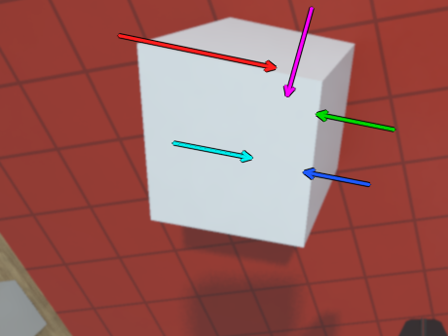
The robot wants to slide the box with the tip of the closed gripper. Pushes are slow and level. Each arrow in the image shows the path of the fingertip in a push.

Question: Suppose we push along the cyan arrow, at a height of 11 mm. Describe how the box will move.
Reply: It slides, and turns counterclockwise by about 30° (seen from above).
